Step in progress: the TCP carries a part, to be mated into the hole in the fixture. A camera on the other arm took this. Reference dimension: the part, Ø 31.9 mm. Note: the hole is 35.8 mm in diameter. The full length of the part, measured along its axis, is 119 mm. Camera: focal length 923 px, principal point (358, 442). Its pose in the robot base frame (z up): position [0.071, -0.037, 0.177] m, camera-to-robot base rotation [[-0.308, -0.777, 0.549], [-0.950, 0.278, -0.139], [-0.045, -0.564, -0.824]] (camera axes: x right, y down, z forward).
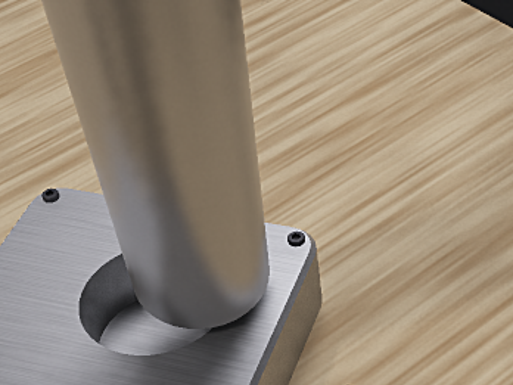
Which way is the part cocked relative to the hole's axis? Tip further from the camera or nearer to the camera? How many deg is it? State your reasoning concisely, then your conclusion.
If it were straight, the part would be seen about 46° from end-on
It's seen about 40° from end-on
Its top leans 46 - 40 = 6° nearer to the camera, so its tip points further from the camera
So: 6 deg further

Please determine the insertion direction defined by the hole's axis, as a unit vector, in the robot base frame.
[0.00, 0.00, -1.00]

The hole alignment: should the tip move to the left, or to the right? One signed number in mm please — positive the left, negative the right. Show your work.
Tip at (201, 272), hole at (154, 296)
Gap along the axis ≈ 4.1 mm
Pushed straight in, it lands at (204, 285)
Its miss has a component of 51.2 px to the right
Scale that way ≈ 4.28 px/mm
Offset = 51.2 / 4.28 = 12.0 mm
So: 12.0

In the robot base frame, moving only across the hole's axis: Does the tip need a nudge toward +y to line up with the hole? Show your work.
Move to the right ≈ -12.0 mm, along [0.00, -1.00, 0.00]
Move further from the camera ≈ 0.5 mm, along [1.00, 0.00, 0.00]
y: -12.0 × -1.0 + 0.5 × 0.0 = 12.0 mm
So: Yes

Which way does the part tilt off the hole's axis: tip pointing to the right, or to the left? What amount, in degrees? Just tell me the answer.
1 deg left

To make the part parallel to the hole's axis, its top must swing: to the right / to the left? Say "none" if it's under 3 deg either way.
none

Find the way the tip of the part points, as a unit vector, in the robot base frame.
[0.12, 0.02, -0.99]

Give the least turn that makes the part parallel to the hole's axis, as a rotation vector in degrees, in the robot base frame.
[-1, 7, 0]
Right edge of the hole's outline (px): (228, 277)
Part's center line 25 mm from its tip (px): (185, 196)
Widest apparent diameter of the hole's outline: 154 px
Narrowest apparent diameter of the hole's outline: 108 px
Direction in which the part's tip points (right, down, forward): [-0.01, 0.48, 0.88]
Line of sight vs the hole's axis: 46 deg
